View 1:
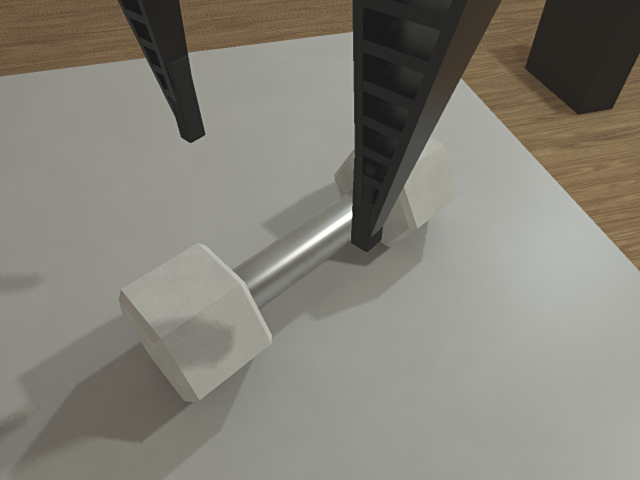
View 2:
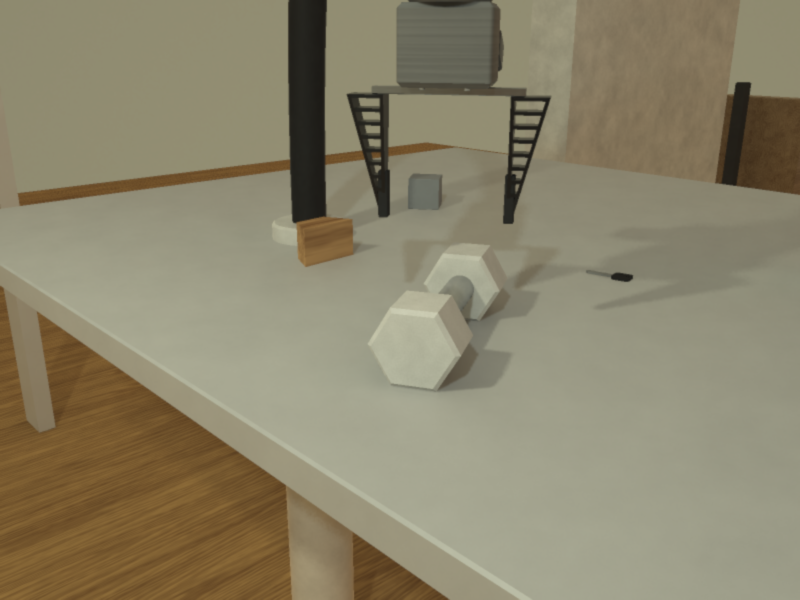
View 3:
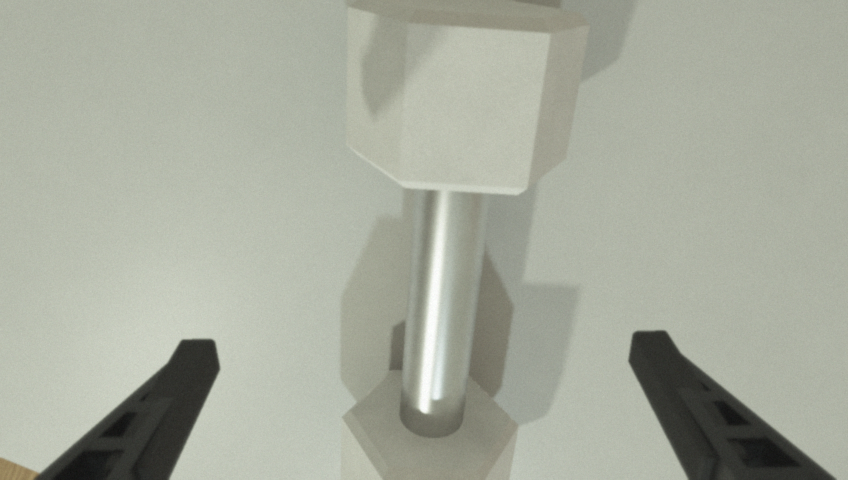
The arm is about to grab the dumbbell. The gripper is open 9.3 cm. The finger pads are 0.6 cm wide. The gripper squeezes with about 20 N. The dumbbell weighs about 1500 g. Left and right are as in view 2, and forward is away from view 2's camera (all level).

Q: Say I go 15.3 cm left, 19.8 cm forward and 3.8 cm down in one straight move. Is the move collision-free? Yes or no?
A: Yes
